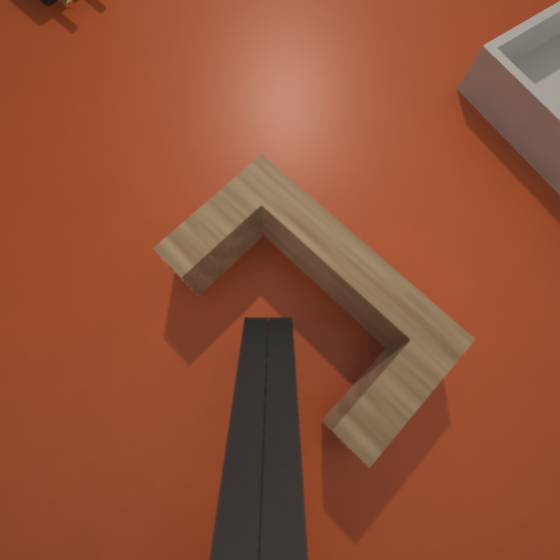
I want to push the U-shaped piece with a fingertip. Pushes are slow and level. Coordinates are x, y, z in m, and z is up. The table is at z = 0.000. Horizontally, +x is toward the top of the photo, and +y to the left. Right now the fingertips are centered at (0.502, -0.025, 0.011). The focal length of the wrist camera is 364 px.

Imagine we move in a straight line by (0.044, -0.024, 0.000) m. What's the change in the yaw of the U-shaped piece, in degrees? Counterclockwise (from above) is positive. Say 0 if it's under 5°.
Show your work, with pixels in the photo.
The push goes from (268, 340) to (327, 232).
In the photo, it goes mostly up.
The center of mass is at (319, 287).
The push's line passes left of the center of mass.
Pushing up, left of the center of mass, turns it clockwise.
Answer: -9
